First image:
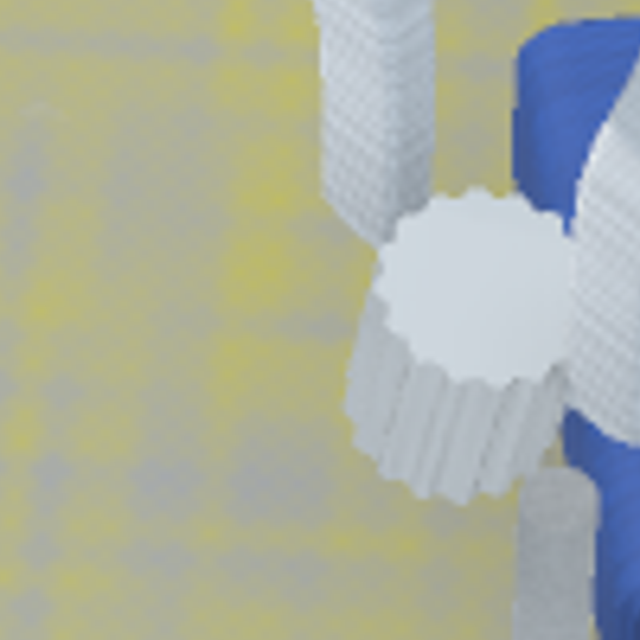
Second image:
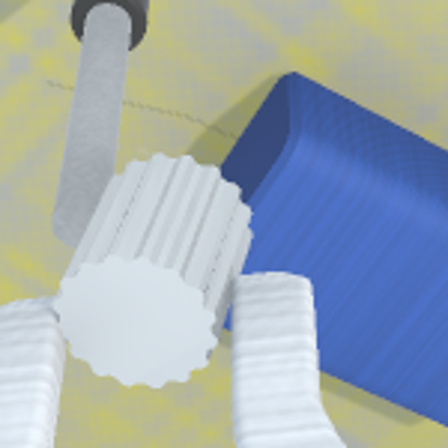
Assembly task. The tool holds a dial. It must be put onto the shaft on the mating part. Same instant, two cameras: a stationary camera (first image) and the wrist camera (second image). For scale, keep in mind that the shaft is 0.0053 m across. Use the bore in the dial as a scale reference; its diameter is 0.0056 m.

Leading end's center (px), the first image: [451, 406]
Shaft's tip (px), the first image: [558, 498]
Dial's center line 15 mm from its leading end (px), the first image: [484, 297]
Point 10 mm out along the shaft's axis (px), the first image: [563, 409]
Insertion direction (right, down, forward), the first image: [-0.06, 0.57, 0.82]
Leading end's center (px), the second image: [177, 218]
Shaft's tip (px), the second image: [80, 224]
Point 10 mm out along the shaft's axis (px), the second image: [71, 286]
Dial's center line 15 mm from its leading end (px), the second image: [139, 313]
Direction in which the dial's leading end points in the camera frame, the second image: [0.10, -0.57, 0.82]
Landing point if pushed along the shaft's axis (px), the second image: [178, 209]
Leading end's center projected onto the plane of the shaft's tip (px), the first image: [450, 420]
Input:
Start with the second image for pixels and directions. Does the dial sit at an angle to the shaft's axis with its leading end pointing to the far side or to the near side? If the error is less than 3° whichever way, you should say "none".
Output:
none
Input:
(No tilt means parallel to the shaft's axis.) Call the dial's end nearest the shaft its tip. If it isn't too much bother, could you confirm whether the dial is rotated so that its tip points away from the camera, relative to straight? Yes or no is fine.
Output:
No
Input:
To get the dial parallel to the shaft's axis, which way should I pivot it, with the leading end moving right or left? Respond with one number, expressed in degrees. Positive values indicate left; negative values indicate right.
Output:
11
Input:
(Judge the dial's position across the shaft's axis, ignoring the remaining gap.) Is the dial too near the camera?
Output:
Yes
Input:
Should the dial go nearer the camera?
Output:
No
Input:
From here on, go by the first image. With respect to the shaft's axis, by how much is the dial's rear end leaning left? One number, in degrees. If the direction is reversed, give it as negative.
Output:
-8
